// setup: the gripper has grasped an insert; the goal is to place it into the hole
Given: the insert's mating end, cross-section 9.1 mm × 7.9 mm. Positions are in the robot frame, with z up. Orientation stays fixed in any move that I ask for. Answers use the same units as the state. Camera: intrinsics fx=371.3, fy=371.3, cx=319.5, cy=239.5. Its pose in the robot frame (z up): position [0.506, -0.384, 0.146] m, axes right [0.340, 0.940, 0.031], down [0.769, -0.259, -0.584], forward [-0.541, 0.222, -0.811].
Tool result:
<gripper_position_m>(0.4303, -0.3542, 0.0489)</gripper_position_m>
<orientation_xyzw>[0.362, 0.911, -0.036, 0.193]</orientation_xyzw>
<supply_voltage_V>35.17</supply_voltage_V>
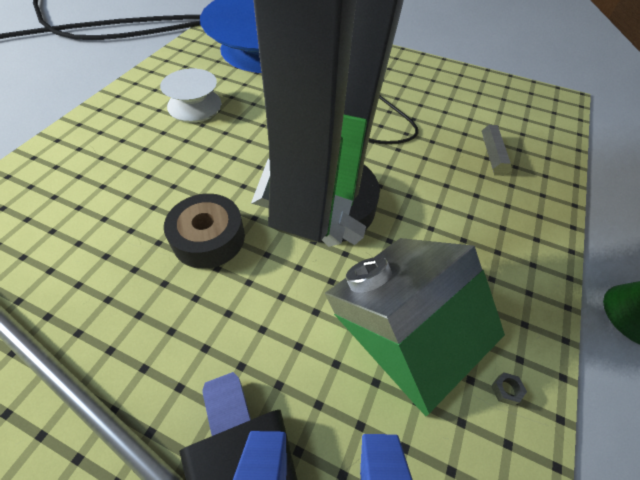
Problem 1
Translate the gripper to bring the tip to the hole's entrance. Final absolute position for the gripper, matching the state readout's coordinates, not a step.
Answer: (0.4364, -0.3514, 0.0330)
